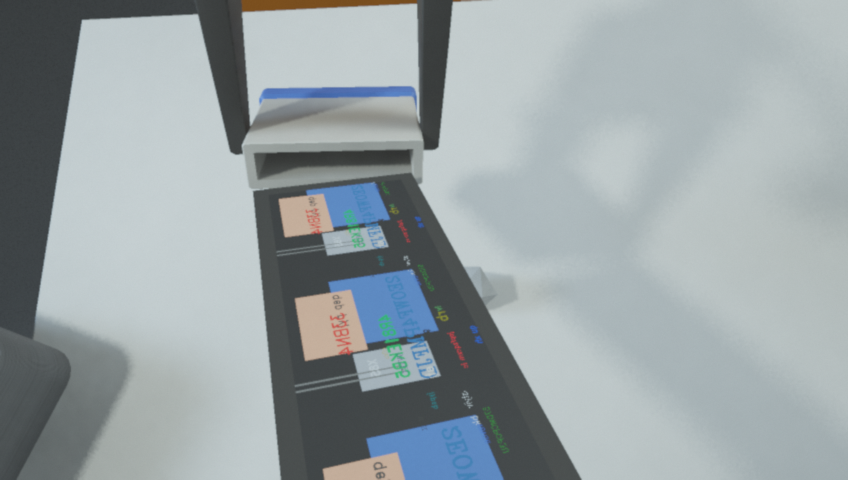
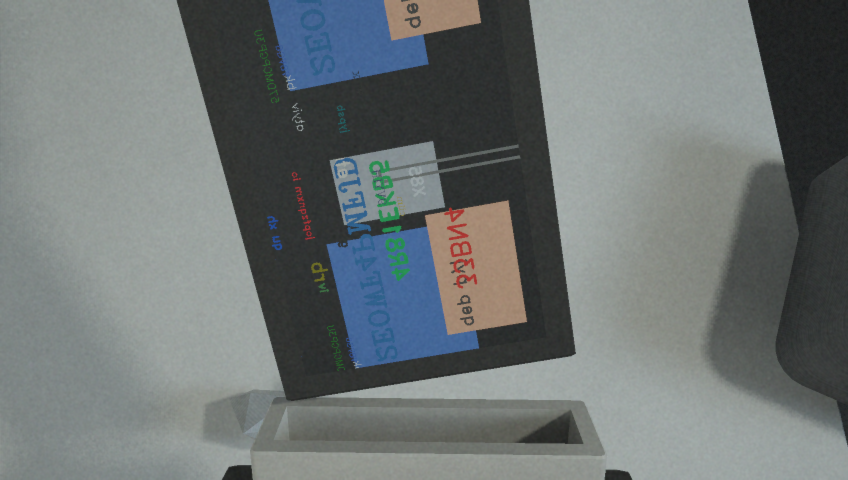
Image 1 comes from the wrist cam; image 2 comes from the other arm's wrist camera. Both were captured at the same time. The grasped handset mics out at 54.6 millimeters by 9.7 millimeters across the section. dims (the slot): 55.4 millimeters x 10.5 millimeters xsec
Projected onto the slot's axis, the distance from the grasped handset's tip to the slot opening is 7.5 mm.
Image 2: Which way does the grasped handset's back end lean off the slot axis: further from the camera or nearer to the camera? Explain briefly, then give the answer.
If it were straight, the grasped handset would be seen about 59° from end-on
It's seen about 63° from end-on
Its back end leans 63 - 59 = 4° further from the camera, so its tip points nearer to the camera
Answer: further
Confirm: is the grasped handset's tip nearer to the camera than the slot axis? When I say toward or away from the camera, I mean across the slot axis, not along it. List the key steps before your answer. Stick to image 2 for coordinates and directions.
Image 2: tip at [429, 368], slot at [428, 424]
Image 1: tip at [335, 192], slot at [335, 164]
Let g be the gap along the axis, d the offset away from image 2's camera, and s the offset to the right in image 2
s ≈ 0.2 mm
In image 2 it looks 10.3 mm out along the axis: 0.81 g + 0.58 d = 10.3
In image 1 it looks 9.5 mm out along the axis: 0.41 g + 0.9 d + 0.14 s = 9.5
Solving: g = 7.7 mm, d = 7.0 mm
Answer: no
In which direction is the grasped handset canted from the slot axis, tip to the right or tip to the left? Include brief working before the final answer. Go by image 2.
Tip at [429, 368]
50 mm back along its center line: [377, 109]
If it were straight, that would be at [432, 106]
The difference has a component of 55.9 px to the left
At about 5.88 px/mm, that's 55.9 / 5.88 = 9.5 mm
Its back end leans asin(9.5 / 50) = 11° that way, so its tip points to the right
Answer: right
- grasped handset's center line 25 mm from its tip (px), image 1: [347, 230]
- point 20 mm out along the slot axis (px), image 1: [332, 189]
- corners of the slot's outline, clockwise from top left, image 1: [253, 152], [413, 149], [413, 176], [257, 180]
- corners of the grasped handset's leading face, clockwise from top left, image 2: [301, 380], [562, 337], [571, 356], [292, 401]
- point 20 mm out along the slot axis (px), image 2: [429, 327]
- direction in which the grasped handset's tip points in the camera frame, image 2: [0.18, 0.95, 0.26]
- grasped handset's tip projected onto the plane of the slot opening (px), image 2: [429, 402]
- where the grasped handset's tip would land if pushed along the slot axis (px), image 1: [335, 183]
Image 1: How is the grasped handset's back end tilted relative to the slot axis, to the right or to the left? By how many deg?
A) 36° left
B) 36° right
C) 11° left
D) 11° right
D
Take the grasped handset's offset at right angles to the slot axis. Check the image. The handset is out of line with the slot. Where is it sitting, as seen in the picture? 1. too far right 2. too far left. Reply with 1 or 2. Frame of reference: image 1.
1
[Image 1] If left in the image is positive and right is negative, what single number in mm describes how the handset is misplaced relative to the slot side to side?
-0.9 mm
